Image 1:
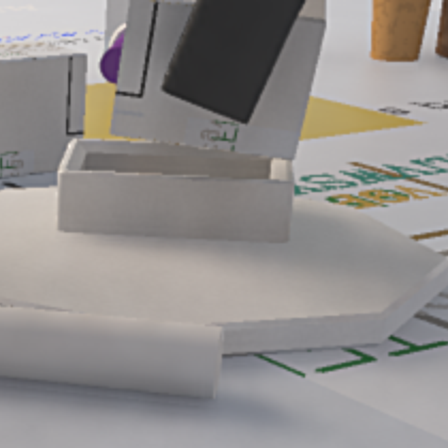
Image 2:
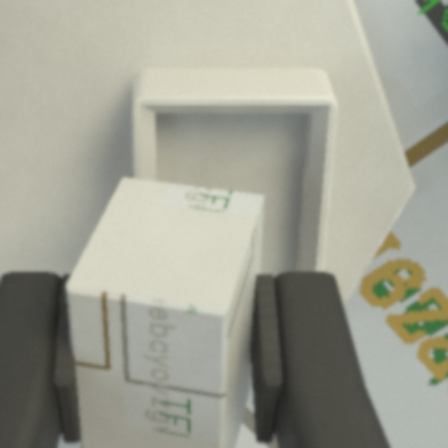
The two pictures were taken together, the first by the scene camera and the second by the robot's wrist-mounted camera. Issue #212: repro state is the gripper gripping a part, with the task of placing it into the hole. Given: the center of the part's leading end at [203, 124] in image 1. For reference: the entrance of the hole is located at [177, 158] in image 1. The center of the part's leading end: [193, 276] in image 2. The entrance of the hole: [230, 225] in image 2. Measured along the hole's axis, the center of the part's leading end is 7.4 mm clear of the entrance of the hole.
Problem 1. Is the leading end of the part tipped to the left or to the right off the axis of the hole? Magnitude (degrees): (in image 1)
6 degrees left
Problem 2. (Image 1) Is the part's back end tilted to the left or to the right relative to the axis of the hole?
right
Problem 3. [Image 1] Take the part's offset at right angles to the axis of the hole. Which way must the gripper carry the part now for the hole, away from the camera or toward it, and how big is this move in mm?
Away from the camera, 5.7 mm.
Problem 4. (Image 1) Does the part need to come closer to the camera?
No.
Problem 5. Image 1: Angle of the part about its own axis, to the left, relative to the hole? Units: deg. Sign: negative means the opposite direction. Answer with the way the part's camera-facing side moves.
0
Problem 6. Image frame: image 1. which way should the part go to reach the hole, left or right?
left
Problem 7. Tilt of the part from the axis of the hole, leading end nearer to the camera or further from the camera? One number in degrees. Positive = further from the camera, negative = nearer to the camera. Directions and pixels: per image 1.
14
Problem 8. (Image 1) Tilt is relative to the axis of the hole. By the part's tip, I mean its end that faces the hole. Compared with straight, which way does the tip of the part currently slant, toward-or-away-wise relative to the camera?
Away from the camera
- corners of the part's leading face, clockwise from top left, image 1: [121, 90], [291, 113], [290, 160], [112, 135]
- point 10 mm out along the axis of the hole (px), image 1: [181, 102]
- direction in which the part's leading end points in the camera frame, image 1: [-0.06, 0.76, 0.64]
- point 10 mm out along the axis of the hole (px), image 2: [234, 261]
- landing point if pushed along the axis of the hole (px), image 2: [192, 249]
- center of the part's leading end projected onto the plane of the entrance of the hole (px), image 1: [200, 166]
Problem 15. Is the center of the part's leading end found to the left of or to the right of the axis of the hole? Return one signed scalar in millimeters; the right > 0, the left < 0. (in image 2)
-6.0
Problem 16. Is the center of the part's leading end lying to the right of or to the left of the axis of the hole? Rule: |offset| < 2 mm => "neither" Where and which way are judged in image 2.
left
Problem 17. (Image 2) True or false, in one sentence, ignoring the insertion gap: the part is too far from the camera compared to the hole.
True, it is too far from the camera.
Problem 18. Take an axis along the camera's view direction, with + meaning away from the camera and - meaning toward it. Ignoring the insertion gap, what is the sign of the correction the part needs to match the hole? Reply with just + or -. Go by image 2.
-
